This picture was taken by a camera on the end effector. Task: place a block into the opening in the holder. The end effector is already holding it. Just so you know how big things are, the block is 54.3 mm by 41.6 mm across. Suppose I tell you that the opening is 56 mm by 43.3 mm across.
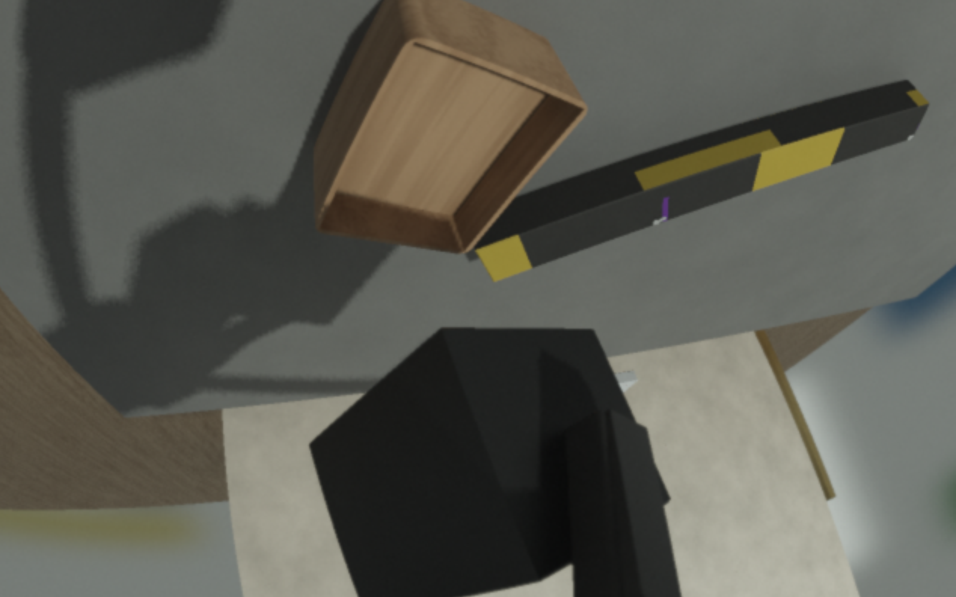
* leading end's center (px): [443, 388]
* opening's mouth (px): [443, 168]
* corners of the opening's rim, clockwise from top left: [414, 41], [584, 109], [464, 251], [318, 229]
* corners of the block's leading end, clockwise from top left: [311, 441], [441, 327], [589, 328], [445, 422]
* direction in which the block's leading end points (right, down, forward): [-0.37, -0.86, 0.36]
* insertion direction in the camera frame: [-0.28, -0.85, 0.46]
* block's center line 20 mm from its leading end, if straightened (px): [465, 479]
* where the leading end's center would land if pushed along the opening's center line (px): [408, 219]
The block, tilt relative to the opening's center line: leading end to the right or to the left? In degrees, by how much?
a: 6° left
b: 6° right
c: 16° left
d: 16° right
a
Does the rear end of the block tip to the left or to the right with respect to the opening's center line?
right
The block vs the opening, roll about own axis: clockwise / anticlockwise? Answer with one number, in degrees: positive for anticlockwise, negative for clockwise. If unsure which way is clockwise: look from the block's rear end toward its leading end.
-9
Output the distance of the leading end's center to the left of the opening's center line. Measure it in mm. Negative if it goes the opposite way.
11
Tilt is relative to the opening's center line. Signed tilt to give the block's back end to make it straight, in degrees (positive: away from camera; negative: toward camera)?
-5°
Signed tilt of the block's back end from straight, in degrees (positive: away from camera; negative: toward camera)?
+5°
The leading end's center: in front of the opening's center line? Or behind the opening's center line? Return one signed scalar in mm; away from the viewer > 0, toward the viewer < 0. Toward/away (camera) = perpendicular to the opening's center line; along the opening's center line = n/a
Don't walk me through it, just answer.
16
